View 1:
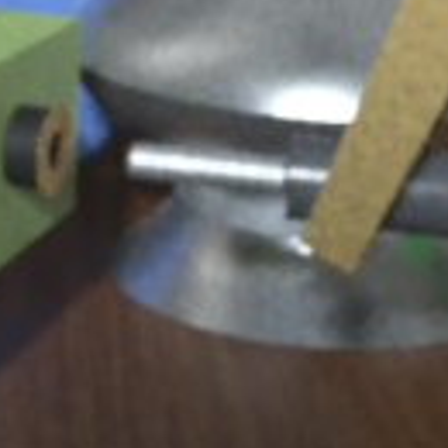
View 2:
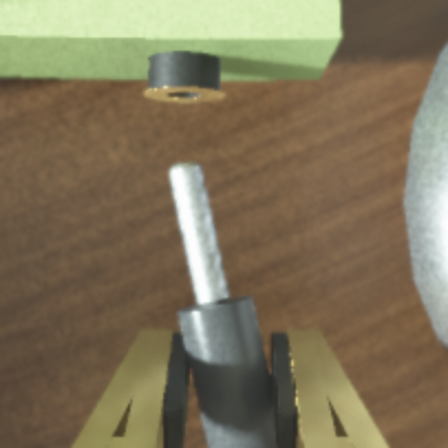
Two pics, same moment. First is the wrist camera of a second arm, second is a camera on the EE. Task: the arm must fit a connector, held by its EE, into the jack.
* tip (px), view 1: (129, 159)
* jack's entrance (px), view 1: (55, 150)
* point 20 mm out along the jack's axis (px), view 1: (223, 174)
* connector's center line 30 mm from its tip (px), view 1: (397, 188)
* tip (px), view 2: (184, 164)
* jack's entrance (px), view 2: (184, 94)
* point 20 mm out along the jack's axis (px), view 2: (182, 252)
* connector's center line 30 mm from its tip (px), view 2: (235, 395)
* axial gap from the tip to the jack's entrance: 0.0089 m
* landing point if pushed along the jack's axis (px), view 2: (184, 94)
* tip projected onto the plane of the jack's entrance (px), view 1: (55, 149)
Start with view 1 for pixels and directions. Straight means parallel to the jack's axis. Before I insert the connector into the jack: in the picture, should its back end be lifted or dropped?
Dropped
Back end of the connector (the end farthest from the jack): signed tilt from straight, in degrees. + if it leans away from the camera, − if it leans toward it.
12°
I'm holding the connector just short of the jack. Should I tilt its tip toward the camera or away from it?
Away from the camera.
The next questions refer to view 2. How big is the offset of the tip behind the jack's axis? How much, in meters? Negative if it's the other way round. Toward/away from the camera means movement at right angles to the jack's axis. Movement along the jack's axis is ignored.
-0.0001
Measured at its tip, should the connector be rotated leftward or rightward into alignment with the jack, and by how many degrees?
Rightward, 12°
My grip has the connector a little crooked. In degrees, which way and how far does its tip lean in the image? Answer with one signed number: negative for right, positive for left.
12°
